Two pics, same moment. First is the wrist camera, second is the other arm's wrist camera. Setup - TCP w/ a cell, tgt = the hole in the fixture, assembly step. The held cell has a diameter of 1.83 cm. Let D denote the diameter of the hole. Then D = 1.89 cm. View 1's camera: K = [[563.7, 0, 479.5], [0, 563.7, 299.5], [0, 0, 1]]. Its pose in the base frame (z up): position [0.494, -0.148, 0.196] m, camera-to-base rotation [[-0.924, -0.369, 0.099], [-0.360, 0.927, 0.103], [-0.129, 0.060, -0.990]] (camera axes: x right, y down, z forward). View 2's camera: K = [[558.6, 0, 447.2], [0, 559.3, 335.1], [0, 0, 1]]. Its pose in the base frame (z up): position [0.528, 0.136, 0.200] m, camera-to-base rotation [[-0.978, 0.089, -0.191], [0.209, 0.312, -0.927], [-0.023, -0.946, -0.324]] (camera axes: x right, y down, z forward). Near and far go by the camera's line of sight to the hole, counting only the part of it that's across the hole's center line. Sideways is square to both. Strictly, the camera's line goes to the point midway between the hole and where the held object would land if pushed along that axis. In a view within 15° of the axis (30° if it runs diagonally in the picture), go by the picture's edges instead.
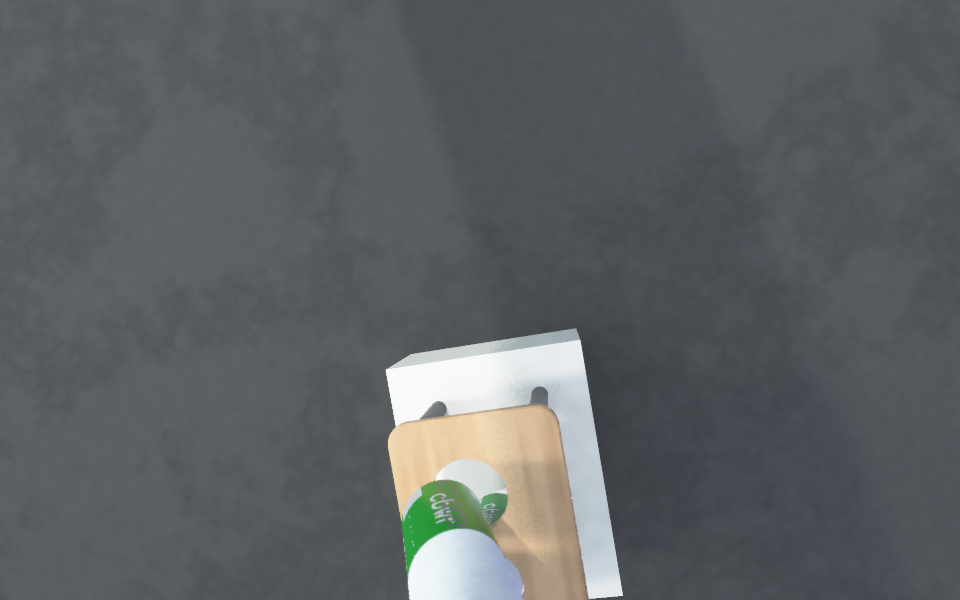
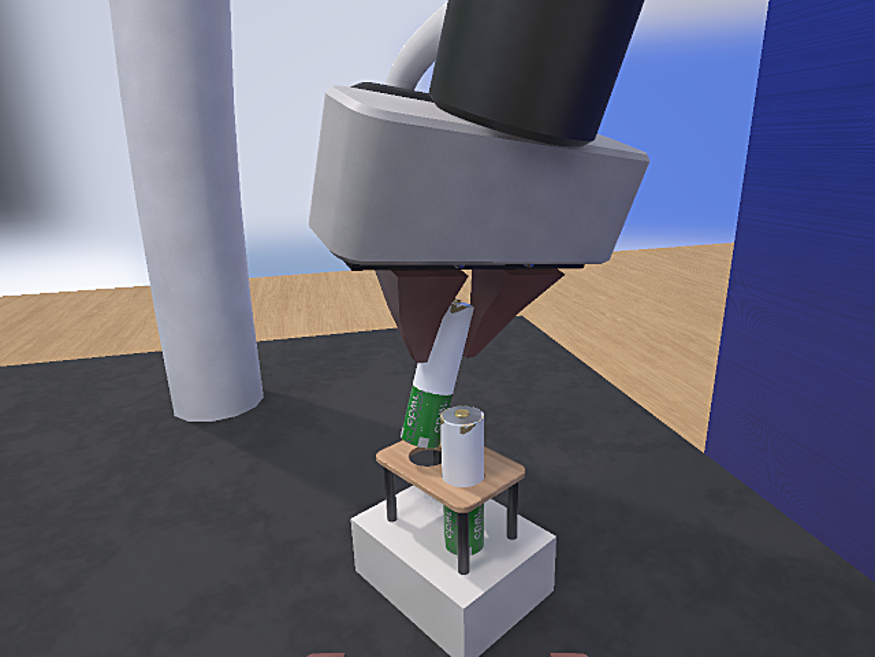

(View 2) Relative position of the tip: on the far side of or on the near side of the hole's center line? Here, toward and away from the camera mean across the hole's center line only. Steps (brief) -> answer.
View 2: tip at [420, 440], hole at [428, 455]
View 1: tip at [442, 518], hole at [469, 497]
Let g be the gap along the axis, d the offset away from view 2's camera, and s the offset to the right in view 2
s ≈ -3.5 mm
In view 2 it looks 6.6 mm out along the axis: 0.86 g + 0.51 d = 6.6
In view 1 it looks 6.4 mm out along the axis: 0.41 g - 0.9 d + 0.16 s = 6.4
Solving: g = 9.7 mm, d = -3.3 mm
So: Near side
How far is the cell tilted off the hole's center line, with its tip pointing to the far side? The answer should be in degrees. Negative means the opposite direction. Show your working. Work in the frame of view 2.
If it were straight, the cell would be seen about 61° from end-on
It's seen about 71° from end-on
Its tail end leans 71 - 61 = 10° to the far side, so its tip points to the near side
So: -10
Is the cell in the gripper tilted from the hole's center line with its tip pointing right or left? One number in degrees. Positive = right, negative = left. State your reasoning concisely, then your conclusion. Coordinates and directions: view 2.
Tip at [420, 440]
50 mm back along its center line: [445, 334]
If it were straight, that would be at [415, 336]
The difference has a component of 30.7 px right
At about 2.32 px/mm, that's 30.7 / 2.32 = 13.2 mm
Its tail end leans asin(13.2 / 50) = 15° that way, so its tip points left
So: -15
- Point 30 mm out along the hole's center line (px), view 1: [445, 560]
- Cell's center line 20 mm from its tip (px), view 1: [454, 563]
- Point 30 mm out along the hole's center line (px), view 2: [426, 396]
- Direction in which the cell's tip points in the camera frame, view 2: [-0.23, 0.96, 0.14]
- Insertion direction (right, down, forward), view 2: [0.02, 0.95, 0.32]
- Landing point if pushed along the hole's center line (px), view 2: [421, 459]
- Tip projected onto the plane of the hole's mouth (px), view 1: [450, 500]
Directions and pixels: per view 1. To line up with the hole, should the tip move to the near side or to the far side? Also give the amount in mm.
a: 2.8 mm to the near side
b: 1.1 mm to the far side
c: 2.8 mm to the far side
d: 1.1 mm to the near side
a
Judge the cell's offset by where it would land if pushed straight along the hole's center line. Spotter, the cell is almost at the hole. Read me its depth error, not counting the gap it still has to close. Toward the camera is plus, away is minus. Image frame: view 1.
-2.8 mm
